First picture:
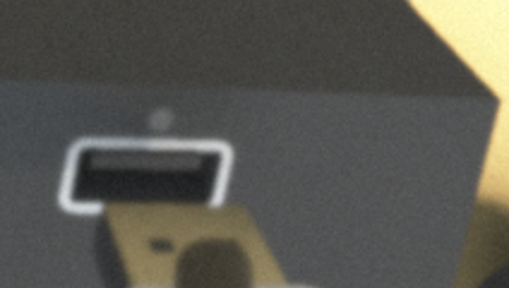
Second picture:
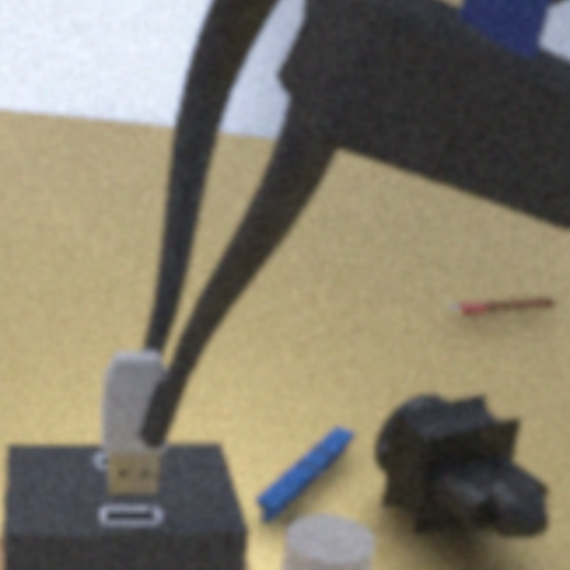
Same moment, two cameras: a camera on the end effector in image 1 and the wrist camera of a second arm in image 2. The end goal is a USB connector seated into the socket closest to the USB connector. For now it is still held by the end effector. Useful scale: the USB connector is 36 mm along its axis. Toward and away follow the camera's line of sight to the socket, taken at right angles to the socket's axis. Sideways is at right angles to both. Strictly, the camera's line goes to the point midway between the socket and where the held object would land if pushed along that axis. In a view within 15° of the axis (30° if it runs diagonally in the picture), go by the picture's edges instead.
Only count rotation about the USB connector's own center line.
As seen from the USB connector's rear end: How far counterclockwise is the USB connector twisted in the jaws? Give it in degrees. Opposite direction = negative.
-12.0

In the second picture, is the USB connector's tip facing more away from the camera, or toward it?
Away
